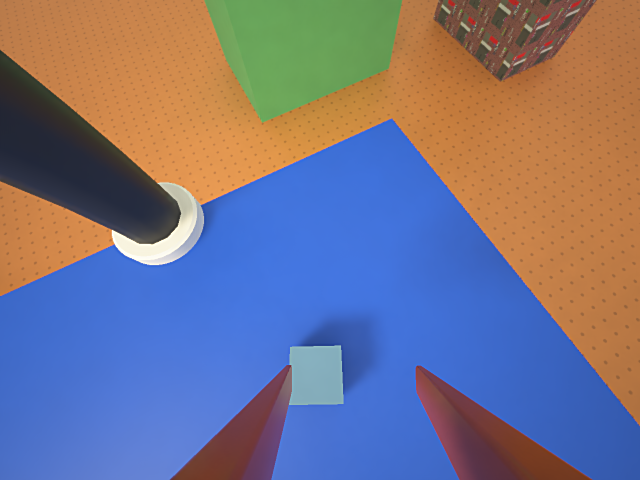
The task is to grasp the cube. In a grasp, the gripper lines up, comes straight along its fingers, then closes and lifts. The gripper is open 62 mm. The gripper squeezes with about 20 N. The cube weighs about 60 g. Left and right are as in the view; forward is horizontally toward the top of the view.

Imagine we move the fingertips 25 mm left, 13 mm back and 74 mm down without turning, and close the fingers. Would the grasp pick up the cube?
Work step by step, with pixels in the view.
Open fingertips: (270, 388) and (355, 389)
Their height above the table: 48 mm
Way in: clear.
Between the pads: nothing. They close 6 mm short of it.
Answer: No
